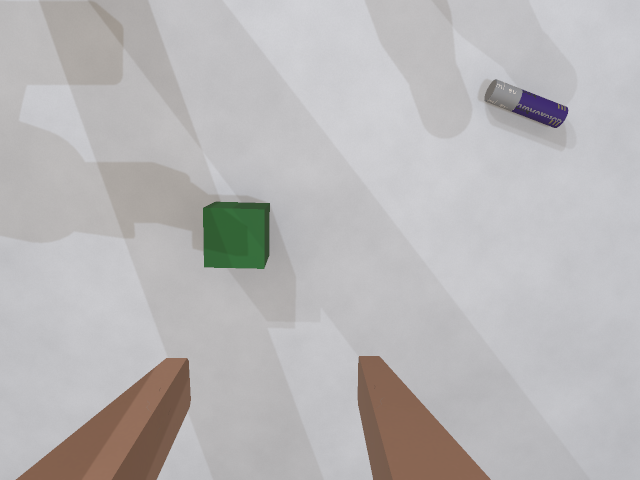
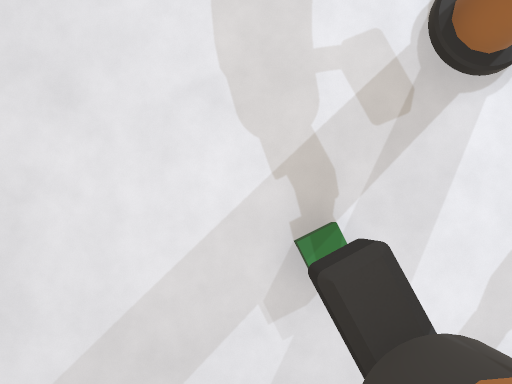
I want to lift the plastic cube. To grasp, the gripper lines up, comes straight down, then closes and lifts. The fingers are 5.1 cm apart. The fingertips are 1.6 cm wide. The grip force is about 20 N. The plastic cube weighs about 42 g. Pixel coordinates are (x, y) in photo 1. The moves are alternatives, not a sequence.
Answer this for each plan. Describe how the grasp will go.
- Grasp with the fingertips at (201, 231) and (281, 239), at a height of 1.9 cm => It's held firmly, and lifts cleanly.
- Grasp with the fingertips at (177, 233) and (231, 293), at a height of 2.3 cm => It slips out as the fingers close.
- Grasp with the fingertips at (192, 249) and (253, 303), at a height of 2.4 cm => It slips out as the fingers close.
